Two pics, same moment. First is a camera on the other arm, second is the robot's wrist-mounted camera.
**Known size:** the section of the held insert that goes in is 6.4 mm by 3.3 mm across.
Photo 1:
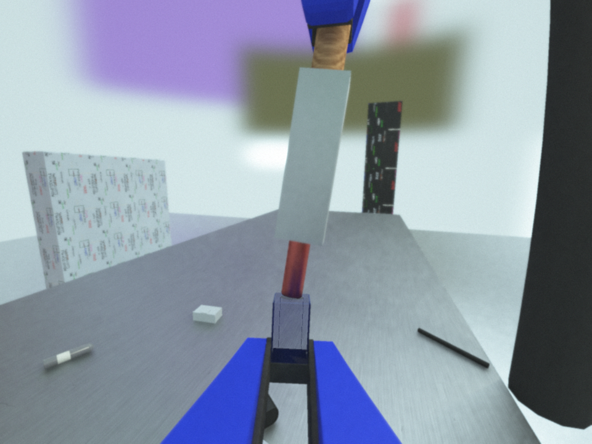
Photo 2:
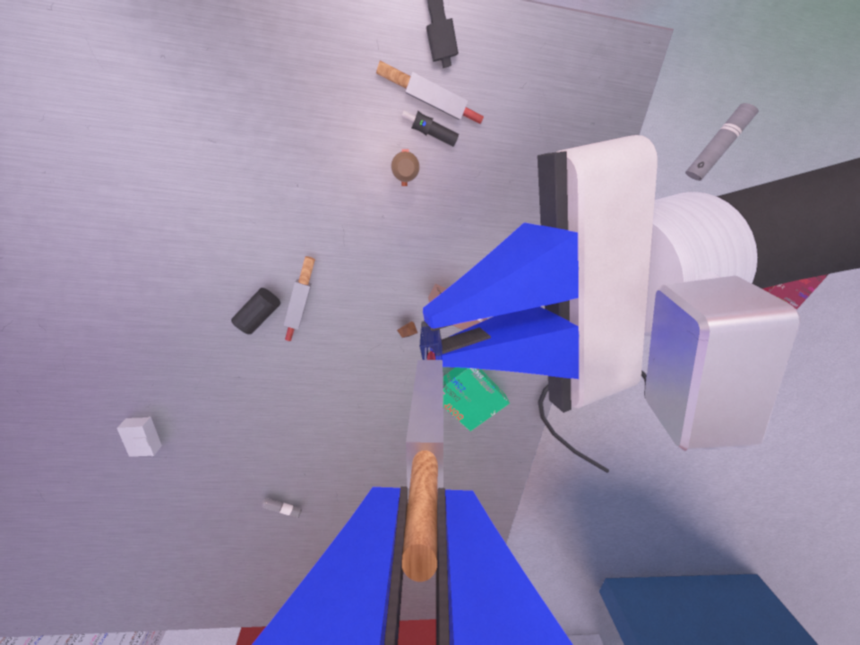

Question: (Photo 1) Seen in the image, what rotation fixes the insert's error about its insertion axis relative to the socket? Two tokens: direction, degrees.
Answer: anticlockwise 10

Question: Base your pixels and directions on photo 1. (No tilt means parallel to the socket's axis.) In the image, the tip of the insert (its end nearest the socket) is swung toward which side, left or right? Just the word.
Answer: left
